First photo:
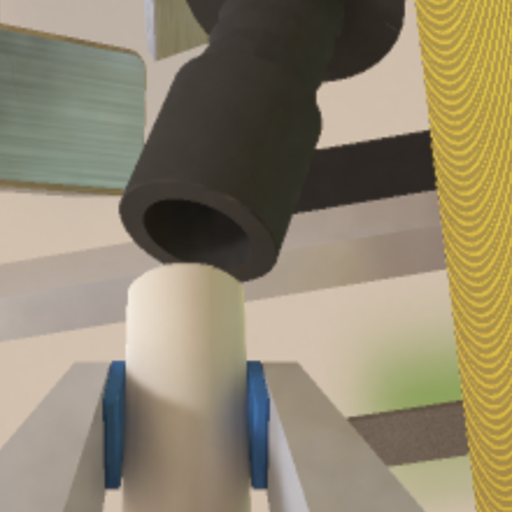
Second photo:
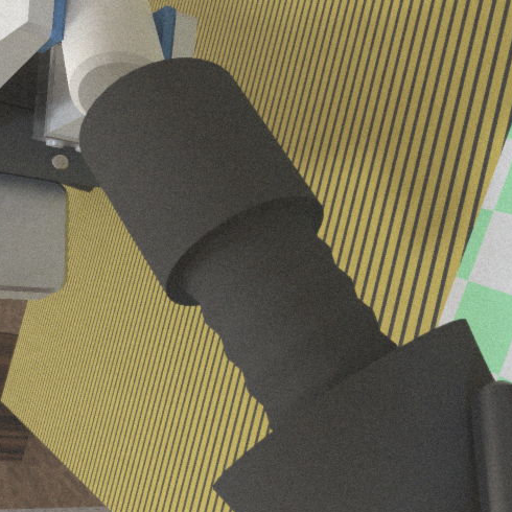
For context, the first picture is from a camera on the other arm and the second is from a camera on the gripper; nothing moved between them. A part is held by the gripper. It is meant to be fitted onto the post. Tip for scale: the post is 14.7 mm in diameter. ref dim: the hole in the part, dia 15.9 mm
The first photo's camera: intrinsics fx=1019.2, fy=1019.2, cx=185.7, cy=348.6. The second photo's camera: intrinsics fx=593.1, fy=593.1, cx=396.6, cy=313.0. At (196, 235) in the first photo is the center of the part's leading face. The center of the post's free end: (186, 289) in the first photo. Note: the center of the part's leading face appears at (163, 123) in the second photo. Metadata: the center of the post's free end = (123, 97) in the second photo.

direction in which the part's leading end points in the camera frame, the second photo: [-0.56, -0.81, 0.19]
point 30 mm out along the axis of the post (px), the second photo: (157, 249)
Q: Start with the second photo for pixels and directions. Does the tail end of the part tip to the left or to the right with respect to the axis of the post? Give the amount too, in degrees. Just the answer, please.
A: right, 16 degrees
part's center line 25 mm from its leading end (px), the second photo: (255, 264)
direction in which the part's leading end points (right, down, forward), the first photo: [-0.32, 0.84, -0.43]
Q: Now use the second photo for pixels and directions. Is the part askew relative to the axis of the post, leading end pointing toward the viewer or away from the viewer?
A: toward
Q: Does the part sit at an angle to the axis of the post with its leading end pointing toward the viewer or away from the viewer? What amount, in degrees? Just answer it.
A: toward, 9 degrees
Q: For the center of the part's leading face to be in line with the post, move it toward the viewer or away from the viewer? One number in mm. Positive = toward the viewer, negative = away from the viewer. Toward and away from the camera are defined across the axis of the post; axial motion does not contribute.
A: -5.8
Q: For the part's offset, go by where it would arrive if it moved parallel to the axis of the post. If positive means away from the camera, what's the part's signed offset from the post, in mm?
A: -5.8 mm
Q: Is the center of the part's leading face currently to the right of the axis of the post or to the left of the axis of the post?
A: right
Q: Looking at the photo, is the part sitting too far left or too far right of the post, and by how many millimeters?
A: Too far right, 4.6 mm
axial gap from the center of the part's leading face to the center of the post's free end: 12.9 mm
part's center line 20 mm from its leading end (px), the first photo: (239, 127)
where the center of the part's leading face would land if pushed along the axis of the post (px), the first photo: (197, 316)
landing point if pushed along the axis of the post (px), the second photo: (148, 62)
